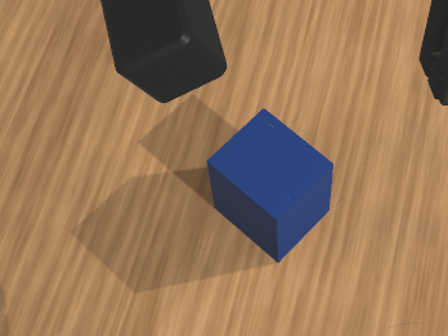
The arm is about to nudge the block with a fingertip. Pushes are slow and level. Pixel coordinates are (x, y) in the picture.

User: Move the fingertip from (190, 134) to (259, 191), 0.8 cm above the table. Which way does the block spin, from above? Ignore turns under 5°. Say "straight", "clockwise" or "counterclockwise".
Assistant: straight
